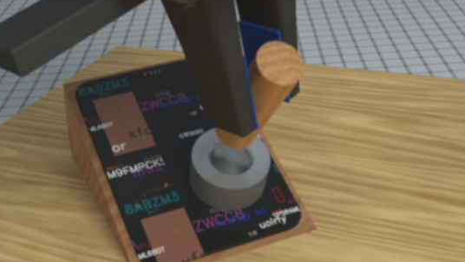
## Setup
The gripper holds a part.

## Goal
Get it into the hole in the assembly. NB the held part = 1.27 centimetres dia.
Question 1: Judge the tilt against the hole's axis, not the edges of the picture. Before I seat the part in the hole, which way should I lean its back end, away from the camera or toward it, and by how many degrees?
Away from the camera, by 12 degrees.
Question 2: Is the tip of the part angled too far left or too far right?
Too far left
